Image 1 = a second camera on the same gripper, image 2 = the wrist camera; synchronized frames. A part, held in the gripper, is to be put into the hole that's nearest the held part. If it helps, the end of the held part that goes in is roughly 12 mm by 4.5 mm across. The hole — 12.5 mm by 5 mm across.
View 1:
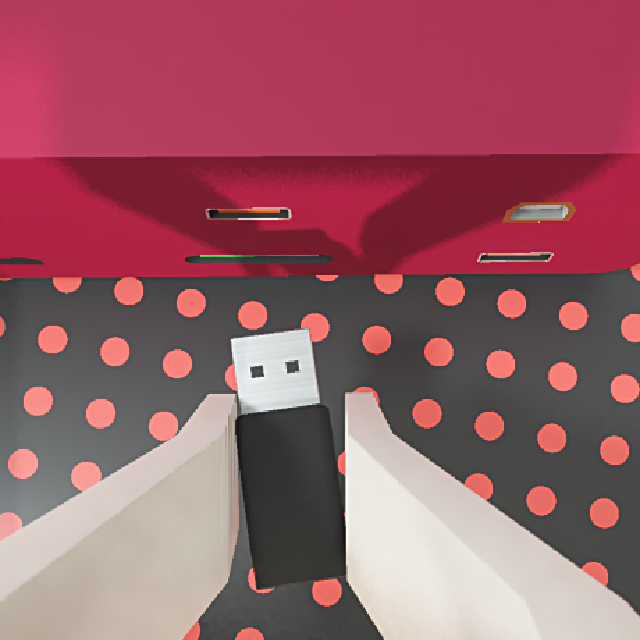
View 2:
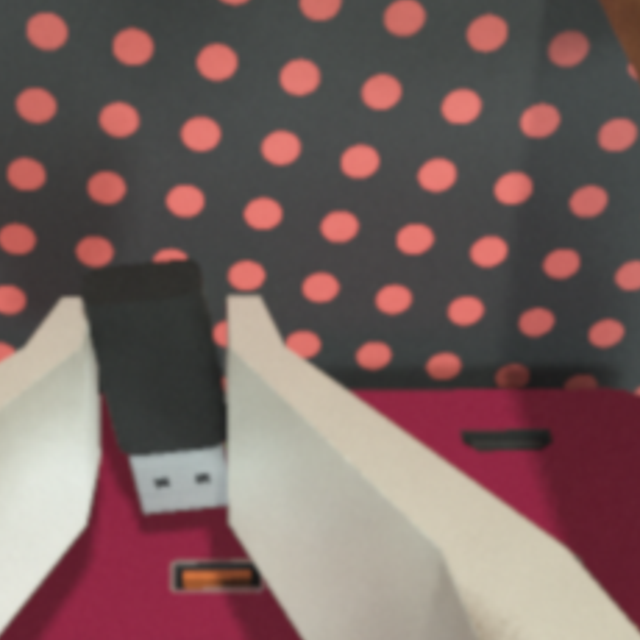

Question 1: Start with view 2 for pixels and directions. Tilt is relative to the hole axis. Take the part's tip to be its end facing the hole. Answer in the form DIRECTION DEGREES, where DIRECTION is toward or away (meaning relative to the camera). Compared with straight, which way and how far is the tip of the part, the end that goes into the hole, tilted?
away 2
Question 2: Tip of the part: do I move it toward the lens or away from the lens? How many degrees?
Toward the lens, 2°
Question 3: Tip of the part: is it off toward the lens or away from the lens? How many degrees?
Away from the lens, 2°
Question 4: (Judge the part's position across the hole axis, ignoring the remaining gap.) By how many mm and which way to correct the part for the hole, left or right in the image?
3.7 mm right
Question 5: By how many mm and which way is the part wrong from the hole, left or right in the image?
3.7 mm left
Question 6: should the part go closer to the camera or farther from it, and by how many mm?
farther from the camera, 4.2 mm
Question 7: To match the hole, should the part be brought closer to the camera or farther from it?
Farther
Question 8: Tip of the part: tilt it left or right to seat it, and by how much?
Left by 8°
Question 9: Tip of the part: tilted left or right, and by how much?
Right by 8°
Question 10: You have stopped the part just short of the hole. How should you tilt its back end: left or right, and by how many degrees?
Right, 8°
